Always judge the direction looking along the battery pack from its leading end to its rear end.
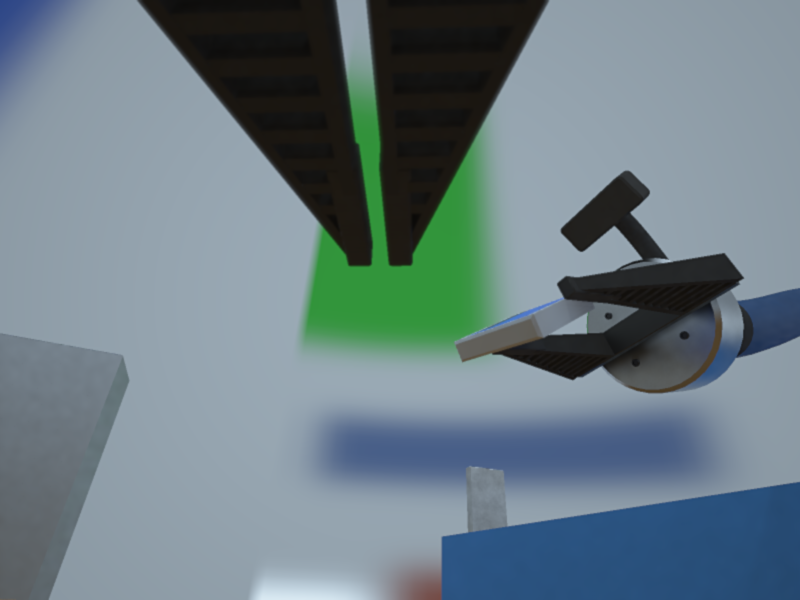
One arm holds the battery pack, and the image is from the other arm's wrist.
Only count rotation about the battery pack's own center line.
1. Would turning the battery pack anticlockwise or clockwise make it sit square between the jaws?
anticlockwise

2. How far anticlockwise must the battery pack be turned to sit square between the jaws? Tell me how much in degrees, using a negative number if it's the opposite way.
16
